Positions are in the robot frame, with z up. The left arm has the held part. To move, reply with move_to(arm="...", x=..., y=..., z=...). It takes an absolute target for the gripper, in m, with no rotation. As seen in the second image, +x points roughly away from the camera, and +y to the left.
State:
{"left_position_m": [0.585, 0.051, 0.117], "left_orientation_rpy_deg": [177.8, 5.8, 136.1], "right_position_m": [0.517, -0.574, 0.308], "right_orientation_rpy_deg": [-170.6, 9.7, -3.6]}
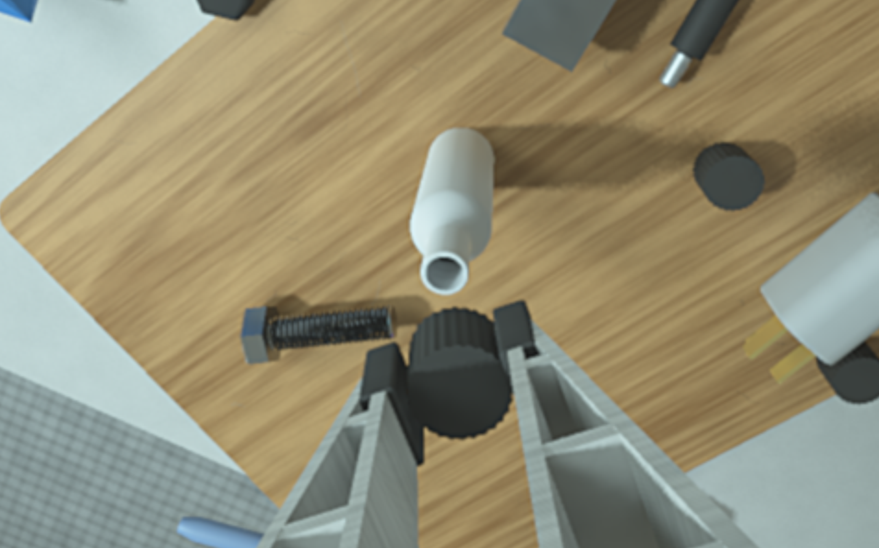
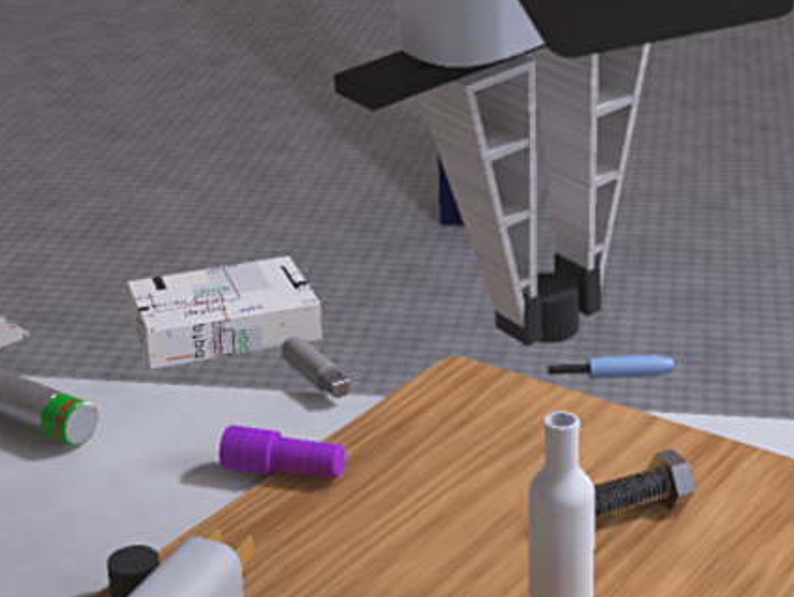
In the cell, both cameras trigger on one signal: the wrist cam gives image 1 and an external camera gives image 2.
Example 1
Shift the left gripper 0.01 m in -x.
move_to(arm="left", x=0.575, y=0.051, z=0.117)

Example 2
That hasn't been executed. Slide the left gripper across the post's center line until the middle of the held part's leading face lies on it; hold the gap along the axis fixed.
move_to(arm="left", x=0.589, y=0.048, z=0.117)
